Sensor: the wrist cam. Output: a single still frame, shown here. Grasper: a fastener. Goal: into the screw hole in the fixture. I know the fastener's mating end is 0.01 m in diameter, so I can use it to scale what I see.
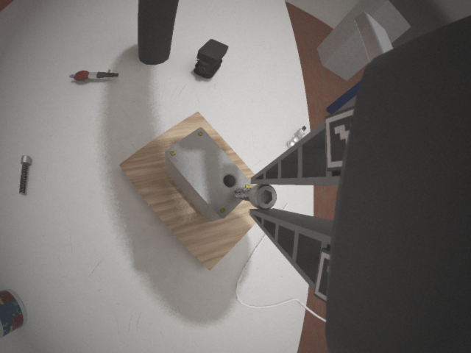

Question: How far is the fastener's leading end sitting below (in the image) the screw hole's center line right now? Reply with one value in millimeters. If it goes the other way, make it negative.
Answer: 10.6
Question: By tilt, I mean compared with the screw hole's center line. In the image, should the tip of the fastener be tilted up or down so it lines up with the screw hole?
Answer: down
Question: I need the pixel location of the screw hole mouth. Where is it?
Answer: [229, 180]
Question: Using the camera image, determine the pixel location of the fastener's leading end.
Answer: [239, 193]
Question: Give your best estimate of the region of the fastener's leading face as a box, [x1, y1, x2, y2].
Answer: [233, 187, 244, 198]
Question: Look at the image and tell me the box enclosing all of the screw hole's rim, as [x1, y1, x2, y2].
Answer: [223, 174, 236, 186]
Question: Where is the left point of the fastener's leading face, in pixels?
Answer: [233, 192]
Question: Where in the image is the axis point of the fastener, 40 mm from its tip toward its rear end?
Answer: [260, 196]
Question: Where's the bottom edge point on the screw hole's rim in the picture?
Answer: [229, 186]
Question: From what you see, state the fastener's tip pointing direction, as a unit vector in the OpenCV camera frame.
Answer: [-0.33, 0.03, 0.94]
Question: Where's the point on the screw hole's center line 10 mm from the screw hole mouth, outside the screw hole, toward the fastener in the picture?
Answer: [233, 177]
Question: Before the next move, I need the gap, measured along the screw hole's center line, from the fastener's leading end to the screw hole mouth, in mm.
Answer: 2.1 mm
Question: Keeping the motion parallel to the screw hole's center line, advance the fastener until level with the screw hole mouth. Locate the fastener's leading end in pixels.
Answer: [238, 193]
